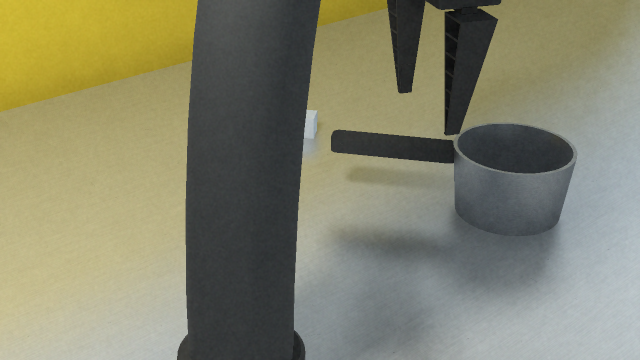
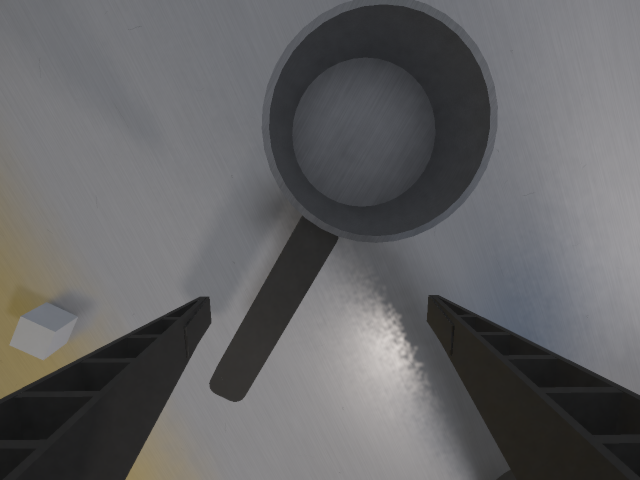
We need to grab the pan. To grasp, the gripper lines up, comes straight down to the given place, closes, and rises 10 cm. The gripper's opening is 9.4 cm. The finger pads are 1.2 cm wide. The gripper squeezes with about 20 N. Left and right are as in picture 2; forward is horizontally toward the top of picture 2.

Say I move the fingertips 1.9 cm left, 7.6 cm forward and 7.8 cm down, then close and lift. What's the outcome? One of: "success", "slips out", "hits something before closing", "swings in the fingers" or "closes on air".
success

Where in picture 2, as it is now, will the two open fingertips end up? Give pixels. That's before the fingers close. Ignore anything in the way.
(208, 137) and (365, 136)

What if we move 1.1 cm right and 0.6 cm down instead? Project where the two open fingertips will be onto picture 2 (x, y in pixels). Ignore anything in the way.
(239, 303) and (447, 302)

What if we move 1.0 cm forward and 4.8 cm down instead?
(234, 257) and (403, 256)

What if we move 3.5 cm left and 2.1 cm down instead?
(152, 292) and (344, 290)

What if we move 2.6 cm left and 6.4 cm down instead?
(198, 266) and (353, 265)
